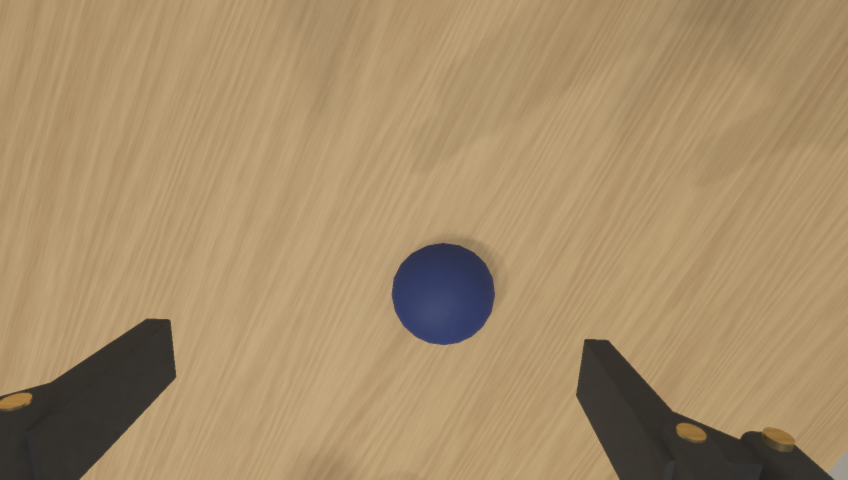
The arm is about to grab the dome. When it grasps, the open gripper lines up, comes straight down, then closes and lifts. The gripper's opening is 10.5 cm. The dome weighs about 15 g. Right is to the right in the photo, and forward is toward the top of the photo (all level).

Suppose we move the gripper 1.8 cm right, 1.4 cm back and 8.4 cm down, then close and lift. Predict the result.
It's held firmly, and lifts cleanly.

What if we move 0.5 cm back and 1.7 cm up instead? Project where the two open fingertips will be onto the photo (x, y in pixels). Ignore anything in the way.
(137, 407) and (601, 429)

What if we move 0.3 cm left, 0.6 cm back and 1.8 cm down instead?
(198, 338) and (550, 354)

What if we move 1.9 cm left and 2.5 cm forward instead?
(81, 255) and (510, 276)

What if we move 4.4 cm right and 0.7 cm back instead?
(345, 375) and (746, 394)

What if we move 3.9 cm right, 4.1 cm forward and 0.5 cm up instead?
(308, 197) and (774, 219)

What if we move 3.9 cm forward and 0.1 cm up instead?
(147, 201) and (596, 223)
